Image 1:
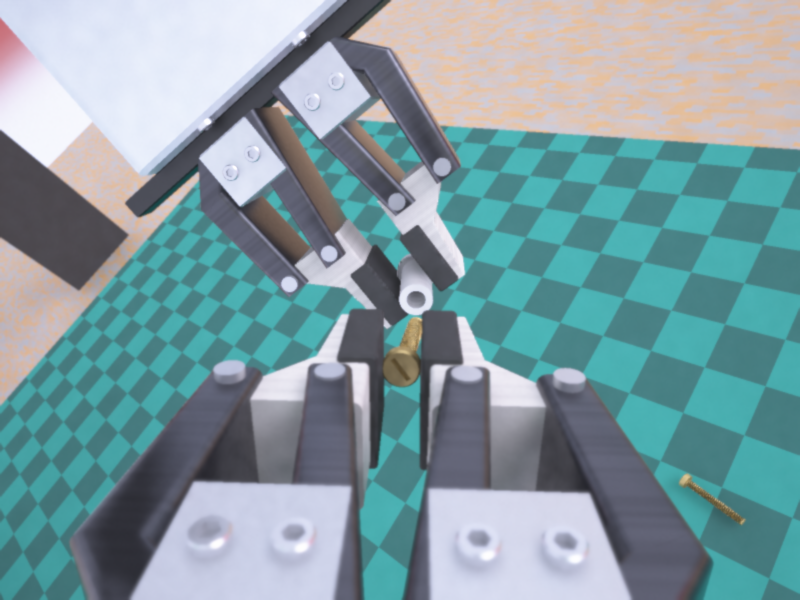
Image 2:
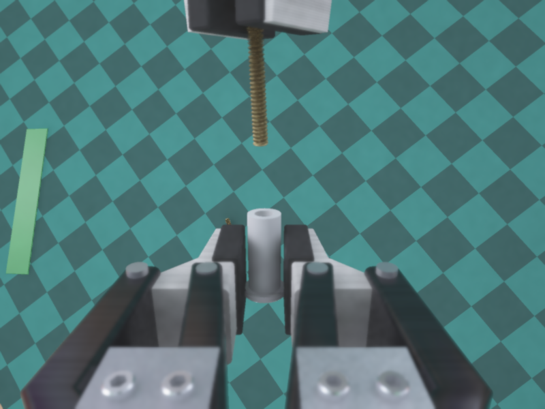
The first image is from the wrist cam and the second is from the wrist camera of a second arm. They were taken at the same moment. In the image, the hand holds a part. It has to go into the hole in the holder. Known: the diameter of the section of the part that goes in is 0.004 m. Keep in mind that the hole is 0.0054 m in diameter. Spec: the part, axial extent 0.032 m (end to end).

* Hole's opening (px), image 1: [416, 299]
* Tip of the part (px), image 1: [416, 324]
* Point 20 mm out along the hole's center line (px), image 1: [415, 330]
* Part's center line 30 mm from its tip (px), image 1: [402, 365]
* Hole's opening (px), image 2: [264, 213]
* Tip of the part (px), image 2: [260, 144]
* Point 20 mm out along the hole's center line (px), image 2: [263, 139]
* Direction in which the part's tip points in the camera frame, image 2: [0.03, 0.89, 0.46]
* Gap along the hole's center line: 18.9 mm
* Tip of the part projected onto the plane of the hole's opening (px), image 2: [261, 214]
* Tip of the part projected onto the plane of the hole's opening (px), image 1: [416, 295]

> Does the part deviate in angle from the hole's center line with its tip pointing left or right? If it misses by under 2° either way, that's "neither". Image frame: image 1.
Right

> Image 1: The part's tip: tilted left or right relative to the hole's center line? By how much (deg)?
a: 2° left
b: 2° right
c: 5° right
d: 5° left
c

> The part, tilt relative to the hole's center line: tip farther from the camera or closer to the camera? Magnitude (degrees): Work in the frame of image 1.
Farther, 9°

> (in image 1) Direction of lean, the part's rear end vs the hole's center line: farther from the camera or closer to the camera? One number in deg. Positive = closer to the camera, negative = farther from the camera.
9

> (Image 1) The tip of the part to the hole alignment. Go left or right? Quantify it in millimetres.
Left, 0.1 mm

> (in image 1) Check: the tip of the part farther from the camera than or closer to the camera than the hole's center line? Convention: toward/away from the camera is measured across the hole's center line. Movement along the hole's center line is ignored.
Closer

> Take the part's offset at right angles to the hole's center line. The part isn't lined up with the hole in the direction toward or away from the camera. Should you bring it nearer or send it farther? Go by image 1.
Farther
